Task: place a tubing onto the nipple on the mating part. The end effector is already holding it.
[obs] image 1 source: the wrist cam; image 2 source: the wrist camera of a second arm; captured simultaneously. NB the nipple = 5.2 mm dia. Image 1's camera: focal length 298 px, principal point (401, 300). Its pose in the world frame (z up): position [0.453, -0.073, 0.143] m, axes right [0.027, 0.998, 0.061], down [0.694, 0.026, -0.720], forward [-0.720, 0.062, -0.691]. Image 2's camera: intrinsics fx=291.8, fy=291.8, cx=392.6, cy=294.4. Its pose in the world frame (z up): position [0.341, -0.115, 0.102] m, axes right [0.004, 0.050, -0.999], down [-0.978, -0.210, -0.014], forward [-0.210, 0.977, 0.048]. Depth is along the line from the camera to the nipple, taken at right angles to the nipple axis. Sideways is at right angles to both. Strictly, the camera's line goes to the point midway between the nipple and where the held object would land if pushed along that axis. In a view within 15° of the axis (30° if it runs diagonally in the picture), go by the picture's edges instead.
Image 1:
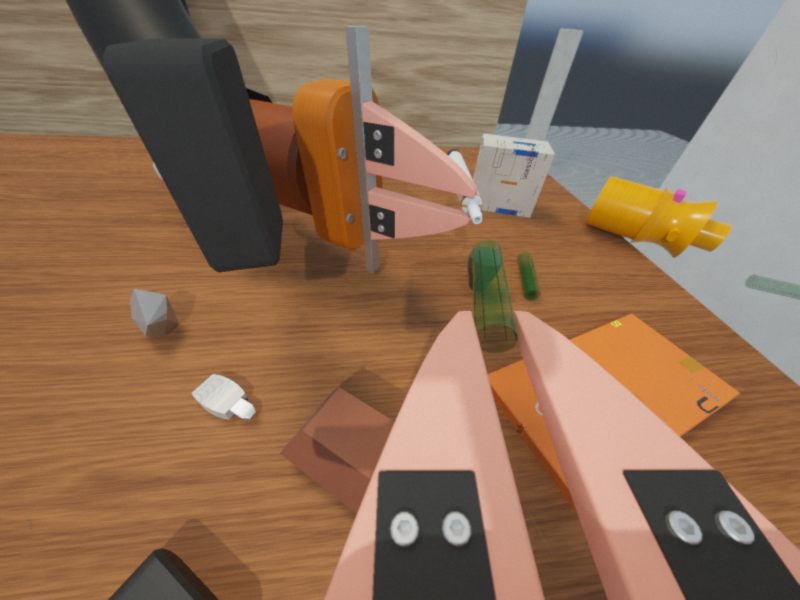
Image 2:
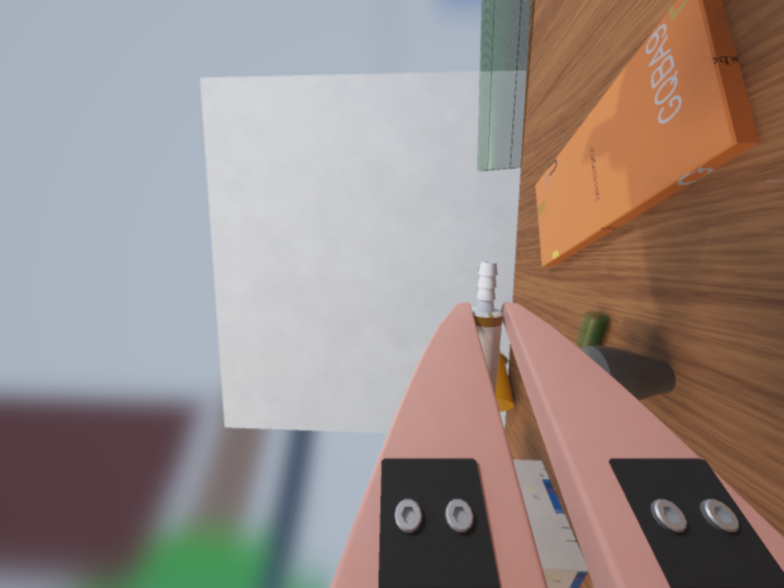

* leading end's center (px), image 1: (486, 251)
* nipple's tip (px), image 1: (477, 219)
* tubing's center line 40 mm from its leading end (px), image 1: (493, 320)
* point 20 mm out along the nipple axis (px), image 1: (487, 244)
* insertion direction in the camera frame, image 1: [-0.01, -0.69, 0.72]
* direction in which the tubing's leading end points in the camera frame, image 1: [0.17, -0.61, 0.77]
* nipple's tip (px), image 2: (488, 262)
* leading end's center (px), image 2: (498, 169)
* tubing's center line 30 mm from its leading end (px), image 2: (506, 19)
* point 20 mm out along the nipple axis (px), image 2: (494, 186)
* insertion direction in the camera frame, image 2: [0.00, 0.97, 0.23]
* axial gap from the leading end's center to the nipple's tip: 24 mm
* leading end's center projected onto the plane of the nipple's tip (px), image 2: (491, 262)
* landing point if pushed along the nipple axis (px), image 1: (475, 220)
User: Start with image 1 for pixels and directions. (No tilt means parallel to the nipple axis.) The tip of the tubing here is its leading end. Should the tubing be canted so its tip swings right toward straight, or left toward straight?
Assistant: Left
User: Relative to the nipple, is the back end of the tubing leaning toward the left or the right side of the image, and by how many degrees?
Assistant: Toward the left side, 6.6 degrees
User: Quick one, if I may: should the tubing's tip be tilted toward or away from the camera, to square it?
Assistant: Toward
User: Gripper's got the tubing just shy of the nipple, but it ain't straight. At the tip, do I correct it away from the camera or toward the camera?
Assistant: Toward
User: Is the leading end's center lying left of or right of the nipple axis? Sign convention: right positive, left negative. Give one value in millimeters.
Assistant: -1
